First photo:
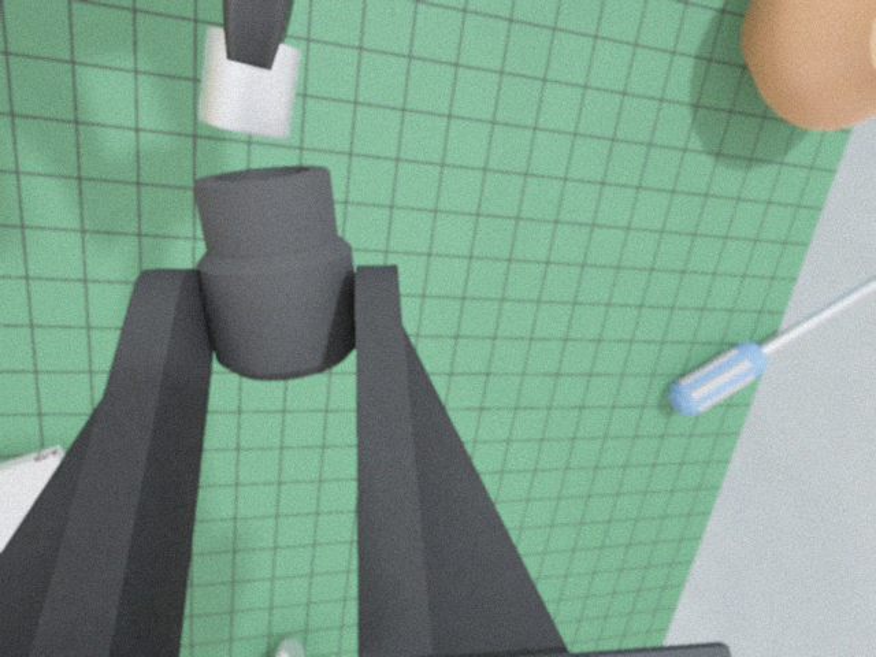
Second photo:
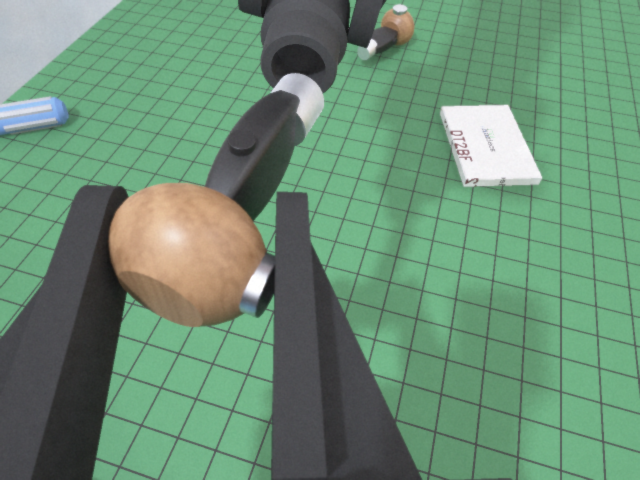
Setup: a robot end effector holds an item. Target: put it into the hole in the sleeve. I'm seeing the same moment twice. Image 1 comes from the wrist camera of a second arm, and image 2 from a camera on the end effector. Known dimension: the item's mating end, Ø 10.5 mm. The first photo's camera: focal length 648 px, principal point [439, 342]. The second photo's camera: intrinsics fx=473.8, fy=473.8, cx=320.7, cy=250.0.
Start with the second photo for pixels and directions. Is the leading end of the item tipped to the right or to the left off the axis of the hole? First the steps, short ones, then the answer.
Leading end at [301, 95]
50 mm back along its center line: [170, 286]
If it were straight, that would be at [263, 313]
The difference has a component of 97.8 px to the left
At about 6.73 px/mm, that's 97.8 / 6.73 = 14.5 mm
Its tail end leans asin(14.5 / 50) = 17° that way, so its leading end points to the right
Answer: Right
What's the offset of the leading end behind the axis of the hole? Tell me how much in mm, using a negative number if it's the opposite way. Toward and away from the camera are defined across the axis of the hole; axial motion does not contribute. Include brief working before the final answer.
The second photo: leading end at [301, 95], hole at [298, 69]
The first photo: leading end at [244, 129], hole at [262, 173]
Let g be the gap along the axis, d the offset away from the second photo's camera, and s the offset to the right in the second photo
s ≈ 1.6 mm
In the second photo it looks 4.8 mm out along the axis: 0.6 g + 0.8 d - 0.01 s = 4.8
In the first photo it looks 5.3 mm out along the axis: 1.0 g + 0.1 d + 0.02 s = 5.3
Solving: g = 5.0 mm, d = 2.2 mm
Answer: 2.2
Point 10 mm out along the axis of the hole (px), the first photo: [247, 84]
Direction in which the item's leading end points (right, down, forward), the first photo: [-0.22, 0.92, 0.31]
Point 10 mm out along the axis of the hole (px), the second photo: [292, 100]
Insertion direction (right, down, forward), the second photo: [0.09, -0.83, 0.54]
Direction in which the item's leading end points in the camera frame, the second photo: [0.38, -0.75, 0.54]
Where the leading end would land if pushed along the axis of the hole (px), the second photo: [304, 79]
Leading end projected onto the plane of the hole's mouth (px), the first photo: [251, 172]
